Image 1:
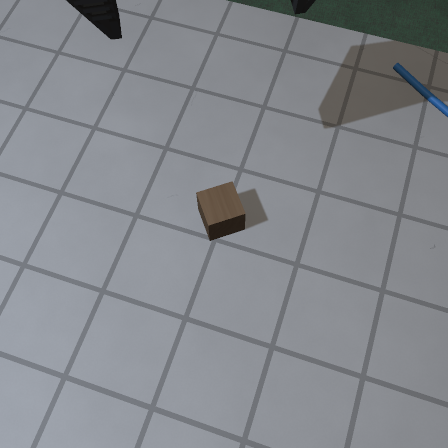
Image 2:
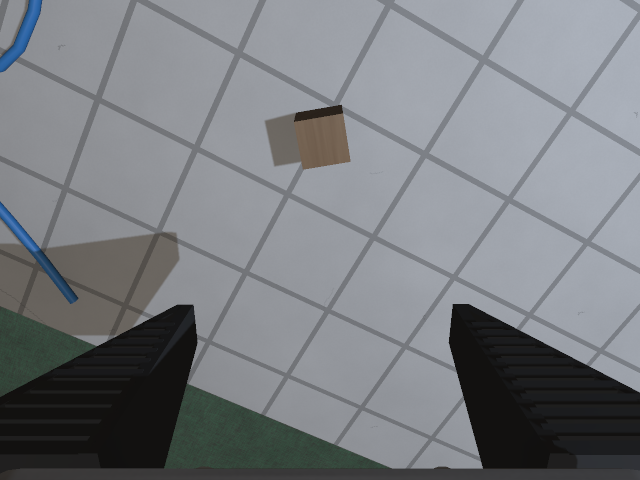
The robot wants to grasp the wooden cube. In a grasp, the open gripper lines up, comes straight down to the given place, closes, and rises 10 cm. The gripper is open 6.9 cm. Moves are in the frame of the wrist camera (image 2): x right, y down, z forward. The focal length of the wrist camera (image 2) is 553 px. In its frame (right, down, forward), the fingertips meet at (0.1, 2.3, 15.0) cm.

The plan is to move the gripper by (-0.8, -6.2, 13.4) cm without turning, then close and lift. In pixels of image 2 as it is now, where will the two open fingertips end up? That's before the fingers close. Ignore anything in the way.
(238, 162) and (372, 162)

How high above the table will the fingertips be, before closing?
0.6 cm

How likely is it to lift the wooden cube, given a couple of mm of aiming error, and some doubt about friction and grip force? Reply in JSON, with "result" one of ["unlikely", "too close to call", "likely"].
{"result": "likely"}

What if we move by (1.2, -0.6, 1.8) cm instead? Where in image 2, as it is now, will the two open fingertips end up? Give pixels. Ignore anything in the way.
(250, 294) and (477, 293)

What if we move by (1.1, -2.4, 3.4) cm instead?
(251, 237) and (459, 237)

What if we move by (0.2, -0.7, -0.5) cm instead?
(196, 298) and (461, 298)
